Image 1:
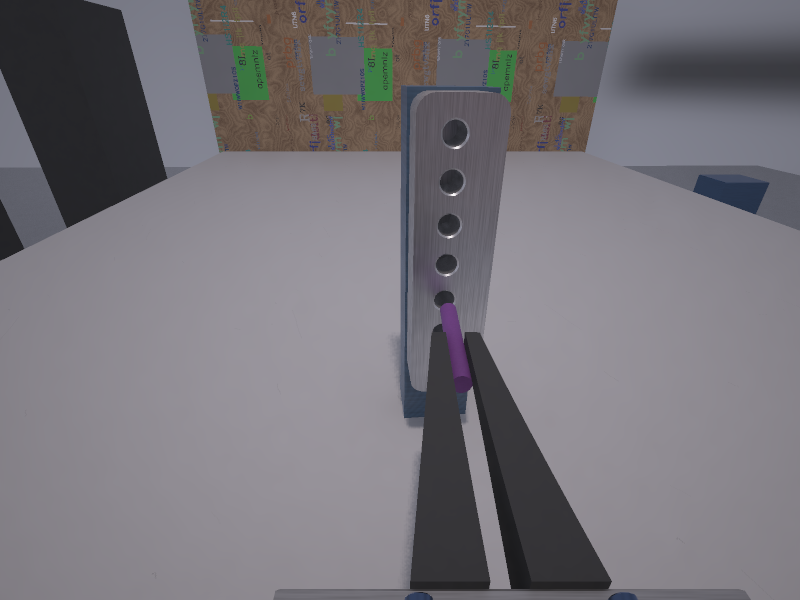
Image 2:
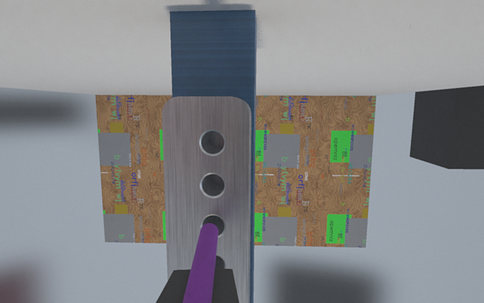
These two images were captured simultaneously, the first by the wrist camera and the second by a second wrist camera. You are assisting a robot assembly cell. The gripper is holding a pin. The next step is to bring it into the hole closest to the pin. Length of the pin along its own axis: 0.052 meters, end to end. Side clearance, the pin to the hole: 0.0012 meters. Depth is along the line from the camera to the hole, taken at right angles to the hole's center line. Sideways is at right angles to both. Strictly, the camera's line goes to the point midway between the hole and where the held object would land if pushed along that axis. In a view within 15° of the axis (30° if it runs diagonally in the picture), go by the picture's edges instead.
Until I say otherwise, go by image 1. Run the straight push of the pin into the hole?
No. Tilt the pin's rear end 5° right and 3° farther from the camera, pivoting on its tip. Shift the pin 0.8 mm closer to the camera. Then guide it straight in.
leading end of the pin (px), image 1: (448, 310)
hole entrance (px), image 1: (444, 300)
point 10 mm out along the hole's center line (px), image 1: (448, 311)
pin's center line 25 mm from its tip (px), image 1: (453, 340)
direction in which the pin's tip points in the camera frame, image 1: [0.00, -0.48, 0.88]
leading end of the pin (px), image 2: (209, 231)
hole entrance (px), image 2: (213, 226)
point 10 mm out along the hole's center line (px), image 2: (209, 236)
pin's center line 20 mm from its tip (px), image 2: (205, 255)
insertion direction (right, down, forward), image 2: [0.08, -0.15, 0.99]
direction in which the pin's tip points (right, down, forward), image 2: [-0.03, -0.16, 0.99]
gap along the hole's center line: 7.6 mm
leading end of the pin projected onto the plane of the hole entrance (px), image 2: (212, 224)
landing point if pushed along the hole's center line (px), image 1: (445, 301)
